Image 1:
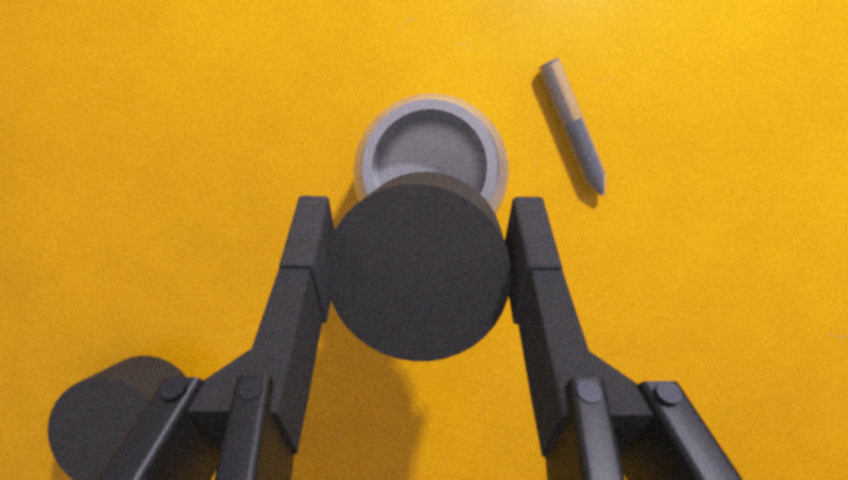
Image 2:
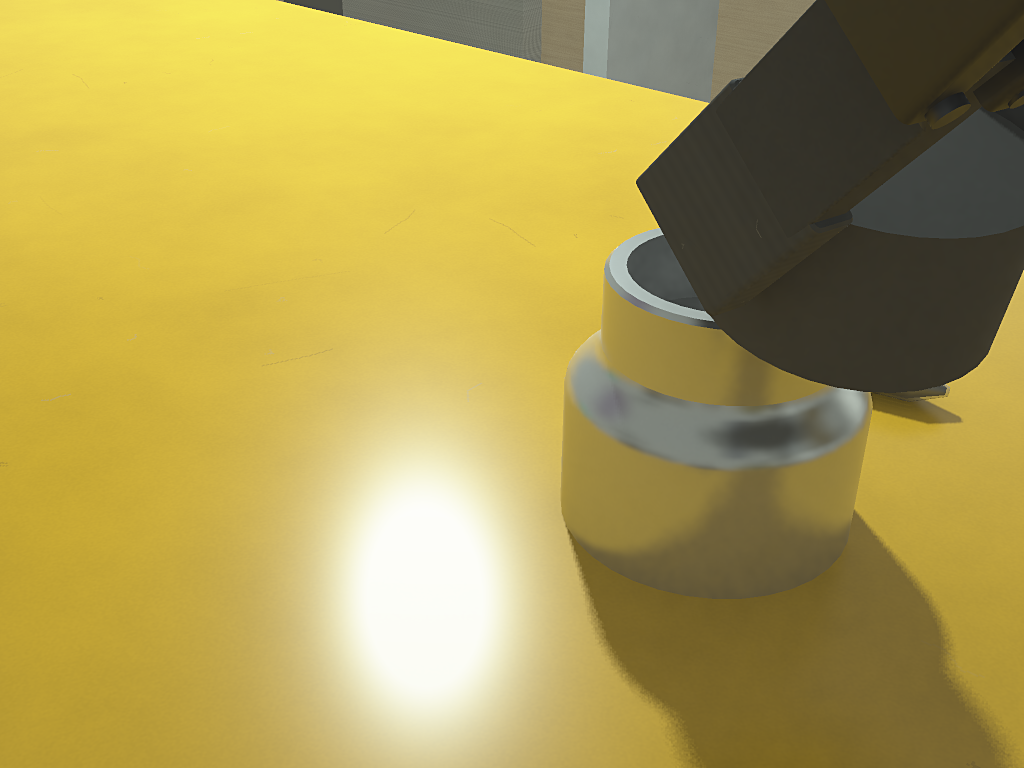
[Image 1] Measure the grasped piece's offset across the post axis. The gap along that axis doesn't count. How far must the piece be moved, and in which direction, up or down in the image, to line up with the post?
27 mm up
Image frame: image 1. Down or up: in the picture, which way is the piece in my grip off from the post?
down
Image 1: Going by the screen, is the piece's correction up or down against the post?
The correction is up on the screen.
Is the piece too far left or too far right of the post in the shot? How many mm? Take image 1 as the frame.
Left, 1 mm
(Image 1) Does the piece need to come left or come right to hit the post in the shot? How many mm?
Right, 1 mm
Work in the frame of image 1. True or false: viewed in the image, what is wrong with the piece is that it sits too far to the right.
False
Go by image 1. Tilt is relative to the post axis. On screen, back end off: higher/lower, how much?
Lower, 10°
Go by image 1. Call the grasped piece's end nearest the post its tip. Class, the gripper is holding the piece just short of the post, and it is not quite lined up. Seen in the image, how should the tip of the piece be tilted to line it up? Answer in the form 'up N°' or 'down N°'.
down 10°
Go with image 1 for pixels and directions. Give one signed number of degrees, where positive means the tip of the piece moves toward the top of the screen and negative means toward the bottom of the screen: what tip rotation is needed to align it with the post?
-10
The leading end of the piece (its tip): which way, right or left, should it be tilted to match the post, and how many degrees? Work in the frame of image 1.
Left, 4°
